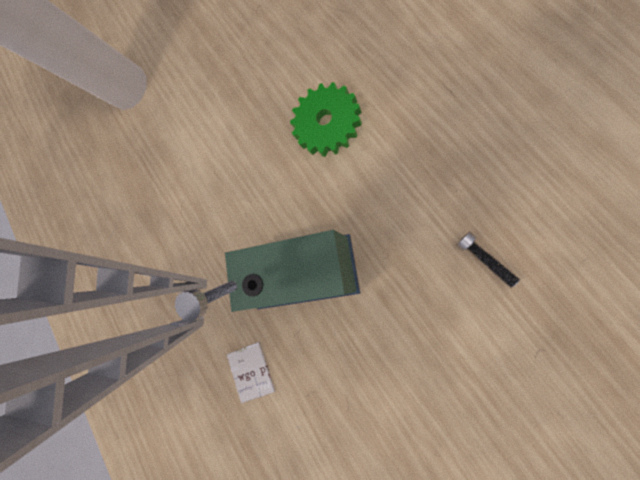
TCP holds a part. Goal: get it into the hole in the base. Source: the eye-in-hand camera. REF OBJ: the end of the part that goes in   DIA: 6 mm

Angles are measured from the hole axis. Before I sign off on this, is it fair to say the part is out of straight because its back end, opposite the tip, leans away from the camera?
Yes
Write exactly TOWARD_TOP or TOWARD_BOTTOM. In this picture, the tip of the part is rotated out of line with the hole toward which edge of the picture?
TOWARD_TOP
